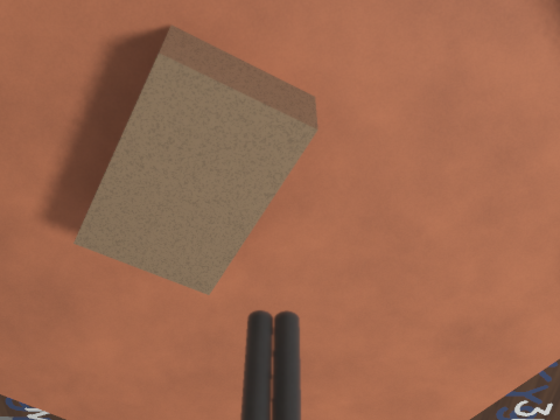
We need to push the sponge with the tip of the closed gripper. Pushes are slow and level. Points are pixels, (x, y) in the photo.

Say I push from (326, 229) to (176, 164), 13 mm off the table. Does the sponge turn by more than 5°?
No.
